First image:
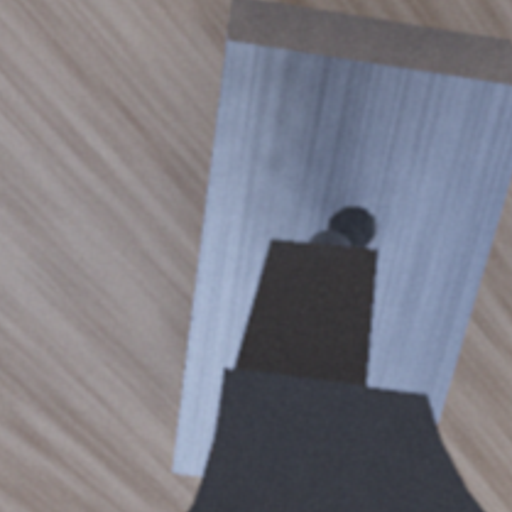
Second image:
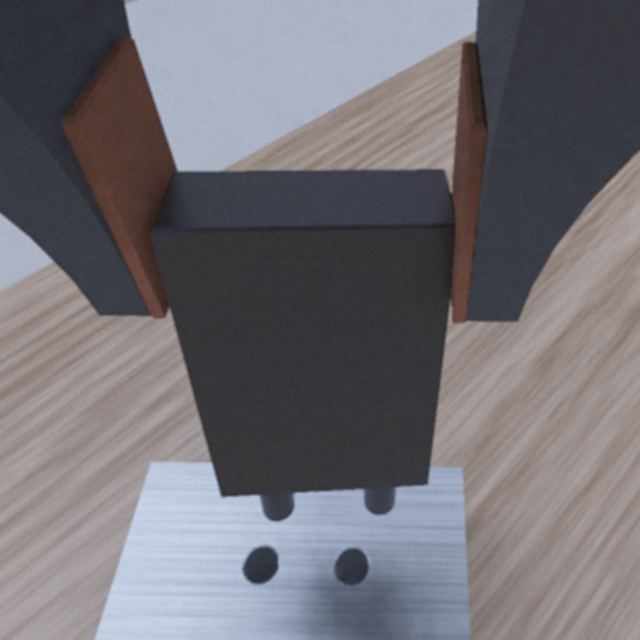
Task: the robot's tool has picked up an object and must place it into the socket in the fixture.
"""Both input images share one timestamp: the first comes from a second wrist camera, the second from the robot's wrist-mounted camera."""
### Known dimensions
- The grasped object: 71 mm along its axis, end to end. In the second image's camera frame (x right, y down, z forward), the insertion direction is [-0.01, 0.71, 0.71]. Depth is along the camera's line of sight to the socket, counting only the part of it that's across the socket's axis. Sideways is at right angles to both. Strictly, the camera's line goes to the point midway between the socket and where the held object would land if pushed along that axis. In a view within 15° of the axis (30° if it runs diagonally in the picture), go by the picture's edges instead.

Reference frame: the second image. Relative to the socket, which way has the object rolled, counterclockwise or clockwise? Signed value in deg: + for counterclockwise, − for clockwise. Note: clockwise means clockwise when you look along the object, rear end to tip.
5.8
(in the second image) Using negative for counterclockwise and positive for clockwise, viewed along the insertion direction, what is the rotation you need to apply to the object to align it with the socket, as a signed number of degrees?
+5.8°
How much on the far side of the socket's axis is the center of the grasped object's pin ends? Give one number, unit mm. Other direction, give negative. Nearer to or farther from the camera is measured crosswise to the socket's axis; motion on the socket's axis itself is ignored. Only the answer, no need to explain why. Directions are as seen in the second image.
1.8
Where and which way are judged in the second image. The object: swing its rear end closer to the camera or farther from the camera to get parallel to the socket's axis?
closer
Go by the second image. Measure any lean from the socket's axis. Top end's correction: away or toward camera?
toward
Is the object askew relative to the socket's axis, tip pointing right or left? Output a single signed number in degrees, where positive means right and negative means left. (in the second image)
-4.7
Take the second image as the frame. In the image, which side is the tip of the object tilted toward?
Left
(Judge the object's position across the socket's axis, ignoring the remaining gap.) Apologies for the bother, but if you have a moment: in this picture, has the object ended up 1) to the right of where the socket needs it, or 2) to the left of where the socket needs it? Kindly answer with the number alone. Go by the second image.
1
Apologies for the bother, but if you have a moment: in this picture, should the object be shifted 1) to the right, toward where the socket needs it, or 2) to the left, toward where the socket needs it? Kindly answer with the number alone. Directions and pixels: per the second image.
2
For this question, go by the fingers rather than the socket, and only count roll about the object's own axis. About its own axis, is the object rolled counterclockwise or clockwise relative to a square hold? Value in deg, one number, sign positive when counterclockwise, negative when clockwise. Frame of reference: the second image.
5.9
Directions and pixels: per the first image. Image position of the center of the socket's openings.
(339, 287)
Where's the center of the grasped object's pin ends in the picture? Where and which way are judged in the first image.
(322, 317)
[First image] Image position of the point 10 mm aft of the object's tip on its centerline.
(316, 353)
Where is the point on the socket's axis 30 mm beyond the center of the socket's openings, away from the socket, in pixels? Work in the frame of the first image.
(350, 400)
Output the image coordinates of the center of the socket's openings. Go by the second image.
(306, 565)
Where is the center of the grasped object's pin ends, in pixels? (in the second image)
(329, 504)
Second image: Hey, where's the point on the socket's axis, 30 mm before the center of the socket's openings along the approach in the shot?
(287, 507)
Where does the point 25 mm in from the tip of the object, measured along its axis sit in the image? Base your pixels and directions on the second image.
(324, 426)
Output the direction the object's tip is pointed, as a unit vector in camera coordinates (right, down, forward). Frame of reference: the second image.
[-0.05, 0.78, 0.62]
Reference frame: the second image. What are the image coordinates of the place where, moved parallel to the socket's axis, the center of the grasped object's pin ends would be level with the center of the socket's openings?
(337, 542)
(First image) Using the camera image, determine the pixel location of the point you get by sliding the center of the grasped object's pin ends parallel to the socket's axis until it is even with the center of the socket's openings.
(318, 246)
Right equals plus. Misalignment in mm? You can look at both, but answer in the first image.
-2.7 mm
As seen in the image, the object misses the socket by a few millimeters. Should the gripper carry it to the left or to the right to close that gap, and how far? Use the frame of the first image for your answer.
To the right, 2.7 mm
